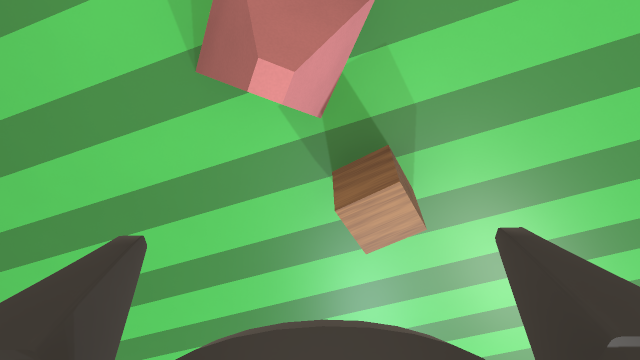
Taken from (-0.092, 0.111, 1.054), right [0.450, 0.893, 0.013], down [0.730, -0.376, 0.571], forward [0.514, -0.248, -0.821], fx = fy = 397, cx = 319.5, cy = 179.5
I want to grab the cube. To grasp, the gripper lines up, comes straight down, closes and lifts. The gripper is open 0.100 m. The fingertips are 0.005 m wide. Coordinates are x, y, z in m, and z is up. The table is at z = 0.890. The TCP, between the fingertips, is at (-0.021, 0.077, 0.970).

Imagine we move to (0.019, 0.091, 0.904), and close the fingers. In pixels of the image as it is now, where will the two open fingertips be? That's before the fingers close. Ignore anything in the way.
(277, 188) and (492, 183)

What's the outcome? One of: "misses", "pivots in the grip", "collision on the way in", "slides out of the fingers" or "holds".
holds
